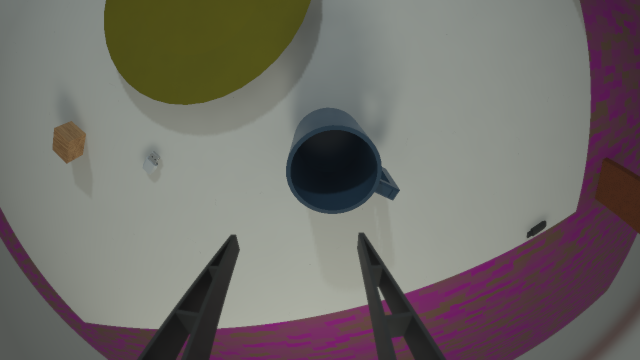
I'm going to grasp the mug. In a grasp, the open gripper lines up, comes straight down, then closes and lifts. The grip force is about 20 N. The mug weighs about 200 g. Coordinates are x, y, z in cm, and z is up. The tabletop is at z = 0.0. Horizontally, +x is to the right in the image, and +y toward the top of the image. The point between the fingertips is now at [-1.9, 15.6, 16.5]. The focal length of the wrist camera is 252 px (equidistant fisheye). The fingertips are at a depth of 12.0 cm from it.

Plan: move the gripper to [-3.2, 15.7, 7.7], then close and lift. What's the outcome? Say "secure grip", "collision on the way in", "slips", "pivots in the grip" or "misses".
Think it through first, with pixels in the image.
Open fingertips: [249, 172] and [323, 170]
Their height above the table: 7.7 cm
Way in: clear.
The fingers overlap it by 0.7 cm from their tips.
Width at the pads: 0.3 cm
Once gripped, the pads press on it head-on.
Weight: about 200 g
Center of mass: [336, 155], 4.1 cm horizontally from the middle of where it's gripped
The pads can hold that.
Answer: secure grip
